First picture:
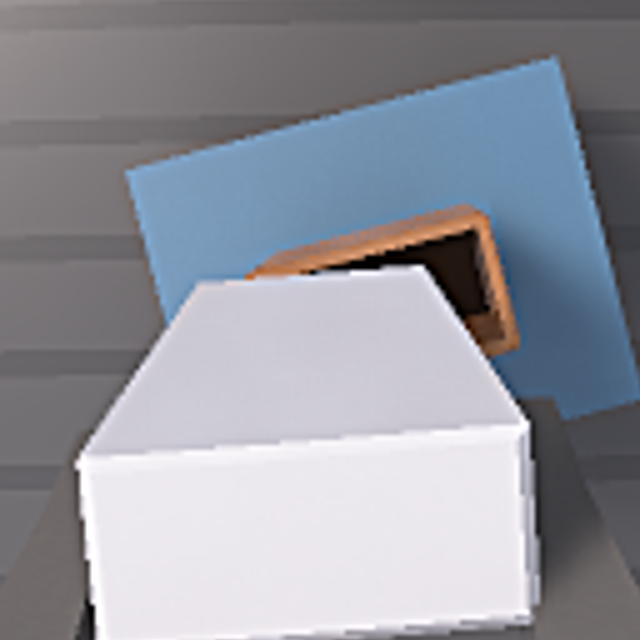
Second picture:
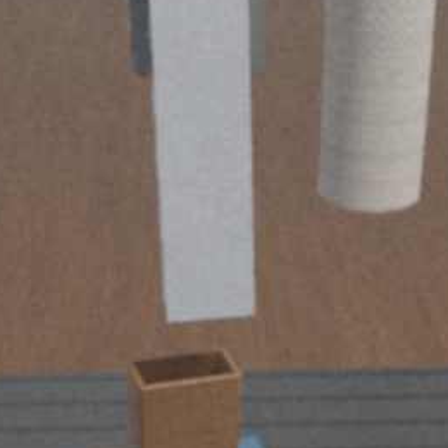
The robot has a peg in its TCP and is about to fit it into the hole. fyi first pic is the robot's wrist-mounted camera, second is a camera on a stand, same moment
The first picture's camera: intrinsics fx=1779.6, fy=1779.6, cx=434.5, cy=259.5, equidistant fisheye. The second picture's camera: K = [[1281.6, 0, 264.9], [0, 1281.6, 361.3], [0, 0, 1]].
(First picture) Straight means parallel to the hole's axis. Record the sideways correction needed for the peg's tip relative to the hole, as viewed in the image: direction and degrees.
Right, 3°
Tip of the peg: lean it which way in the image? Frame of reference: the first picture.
Right
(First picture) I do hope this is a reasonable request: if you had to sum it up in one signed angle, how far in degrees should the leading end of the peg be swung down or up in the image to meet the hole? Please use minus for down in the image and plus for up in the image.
-2°
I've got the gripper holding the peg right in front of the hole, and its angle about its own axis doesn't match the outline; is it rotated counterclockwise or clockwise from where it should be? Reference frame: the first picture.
It's rotated 10° clockwise from where it should be.
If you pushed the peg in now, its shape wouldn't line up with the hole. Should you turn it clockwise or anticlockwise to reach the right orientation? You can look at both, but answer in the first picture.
Turn it anticlockwise.
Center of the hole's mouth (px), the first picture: x=382, y=312
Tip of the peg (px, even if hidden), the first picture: x=314, y=325
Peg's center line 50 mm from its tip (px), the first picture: x=313, y=395
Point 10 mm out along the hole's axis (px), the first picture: x=381, y=319
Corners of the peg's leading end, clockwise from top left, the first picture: x=206, y=288, x=416, y=272, x=422, y=360, x=214, y=377
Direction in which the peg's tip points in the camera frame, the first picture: [-0.06, -0.08, 0.99]
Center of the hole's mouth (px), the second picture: x=183, y=367
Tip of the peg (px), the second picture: x=209, y=312
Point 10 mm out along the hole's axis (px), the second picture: x=183, y=338
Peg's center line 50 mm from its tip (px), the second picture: x=202, y=148
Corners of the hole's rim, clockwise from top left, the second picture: x=132, y=362, x=220, y=350, x=235, y=372, x=144, y=385
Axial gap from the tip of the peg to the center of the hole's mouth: 18.5 mm
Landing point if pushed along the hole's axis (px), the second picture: x=208, y=367
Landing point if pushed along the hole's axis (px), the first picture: x=322, y=311
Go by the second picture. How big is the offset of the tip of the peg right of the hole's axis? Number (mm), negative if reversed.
7.4
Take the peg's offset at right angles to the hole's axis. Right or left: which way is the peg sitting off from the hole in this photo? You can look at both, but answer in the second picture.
right
